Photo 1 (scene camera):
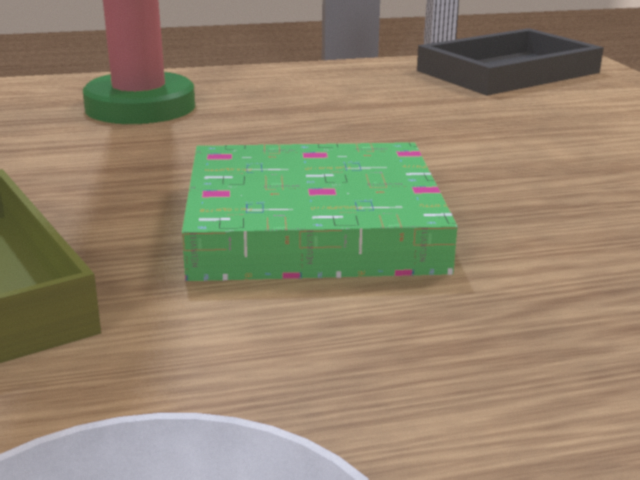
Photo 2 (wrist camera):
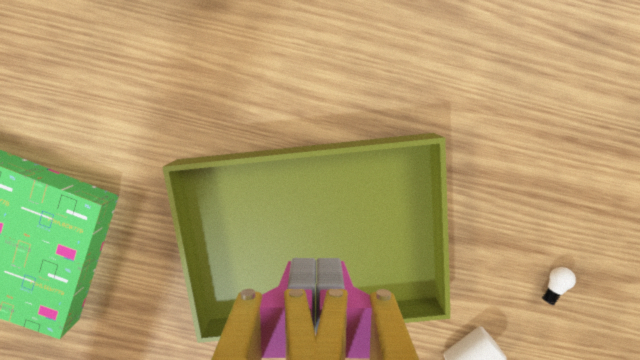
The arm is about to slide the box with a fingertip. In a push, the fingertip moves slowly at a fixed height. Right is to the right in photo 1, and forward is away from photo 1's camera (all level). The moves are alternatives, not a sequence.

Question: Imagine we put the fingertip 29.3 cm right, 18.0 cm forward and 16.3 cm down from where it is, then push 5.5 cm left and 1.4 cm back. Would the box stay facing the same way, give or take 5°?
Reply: Yes.

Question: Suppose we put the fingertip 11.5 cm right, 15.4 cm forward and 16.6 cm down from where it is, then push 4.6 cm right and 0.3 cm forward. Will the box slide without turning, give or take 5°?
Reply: Yes

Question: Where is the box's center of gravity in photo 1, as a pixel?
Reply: (312, 204)

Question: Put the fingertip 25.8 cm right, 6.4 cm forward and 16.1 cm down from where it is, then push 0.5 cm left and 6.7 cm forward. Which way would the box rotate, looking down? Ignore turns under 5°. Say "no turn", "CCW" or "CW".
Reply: CCW

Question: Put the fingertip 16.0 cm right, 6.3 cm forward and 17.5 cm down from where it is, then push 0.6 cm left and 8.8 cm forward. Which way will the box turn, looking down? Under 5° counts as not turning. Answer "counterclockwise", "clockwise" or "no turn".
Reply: clockwise

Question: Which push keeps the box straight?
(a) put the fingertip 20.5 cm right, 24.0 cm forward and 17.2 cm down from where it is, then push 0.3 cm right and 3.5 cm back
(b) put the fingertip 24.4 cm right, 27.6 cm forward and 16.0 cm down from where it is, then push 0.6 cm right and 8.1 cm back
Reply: (a)
